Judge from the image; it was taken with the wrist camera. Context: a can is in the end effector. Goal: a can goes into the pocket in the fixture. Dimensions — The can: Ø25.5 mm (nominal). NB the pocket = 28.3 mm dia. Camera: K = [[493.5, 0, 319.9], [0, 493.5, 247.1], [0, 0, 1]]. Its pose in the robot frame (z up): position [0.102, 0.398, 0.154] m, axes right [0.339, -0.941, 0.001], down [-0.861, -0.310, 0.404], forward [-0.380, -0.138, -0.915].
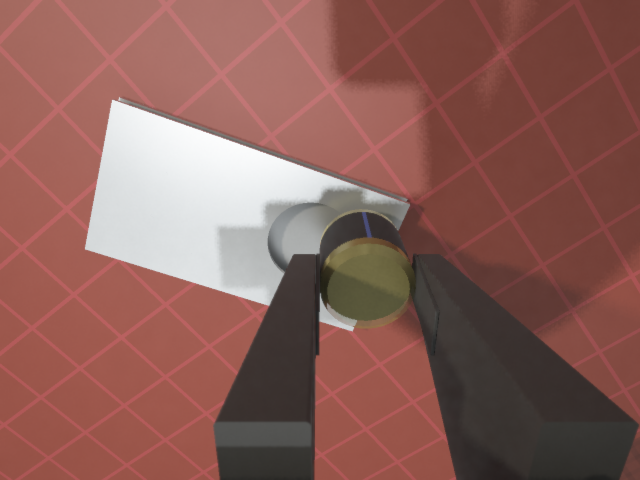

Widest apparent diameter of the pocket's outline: 87 px
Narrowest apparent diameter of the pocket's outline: 79 px

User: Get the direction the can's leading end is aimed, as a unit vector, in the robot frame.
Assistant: [0.00, 0.00, -1.00]
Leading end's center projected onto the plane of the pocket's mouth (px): [359, 240]
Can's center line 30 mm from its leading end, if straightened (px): [368, 291]

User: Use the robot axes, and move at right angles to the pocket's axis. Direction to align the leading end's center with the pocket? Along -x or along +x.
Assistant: -x
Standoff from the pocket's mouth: 4 mm
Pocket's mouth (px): [311, 243]
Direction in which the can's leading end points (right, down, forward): [0.00, -0.40, 0.91]
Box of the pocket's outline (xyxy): [267, 202, 354, 282]
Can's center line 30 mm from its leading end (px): [368, 291]
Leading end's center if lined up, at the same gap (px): [310, 248]

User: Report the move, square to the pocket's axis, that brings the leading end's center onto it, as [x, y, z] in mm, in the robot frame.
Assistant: [-6.4, 14.2, 0.0]
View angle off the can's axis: 24°
